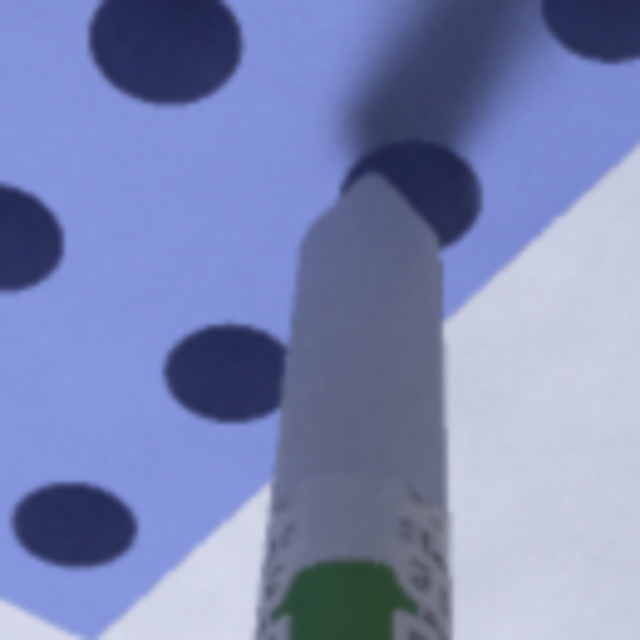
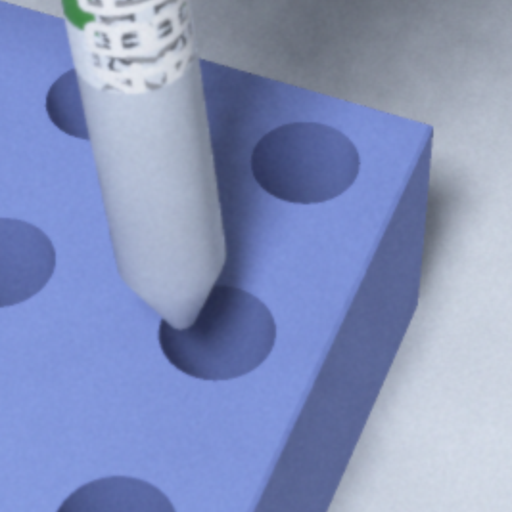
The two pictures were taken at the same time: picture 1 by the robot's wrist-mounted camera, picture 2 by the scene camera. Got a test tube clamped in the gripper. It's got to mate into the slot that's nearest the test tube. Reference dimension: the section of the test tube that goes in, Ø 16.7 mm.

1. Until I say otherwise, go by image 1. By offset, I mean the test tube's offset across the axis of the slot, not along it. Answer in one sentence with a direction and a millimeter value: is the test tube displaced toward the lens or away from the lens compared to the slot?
It is displaced 3.4 mm toward the lens.
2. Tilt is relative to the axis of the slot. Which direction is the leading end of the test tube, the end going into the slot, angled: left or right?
right
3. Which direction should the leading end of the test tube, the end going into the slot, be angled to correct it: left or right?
left
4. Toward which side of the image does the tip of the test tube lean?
Right
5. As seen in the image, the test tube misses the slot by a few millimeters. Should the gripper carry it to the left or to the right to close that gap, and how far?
To the right, 4.7 mm
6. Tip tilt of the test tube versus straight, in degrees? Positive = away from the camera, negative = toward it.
+4.4°
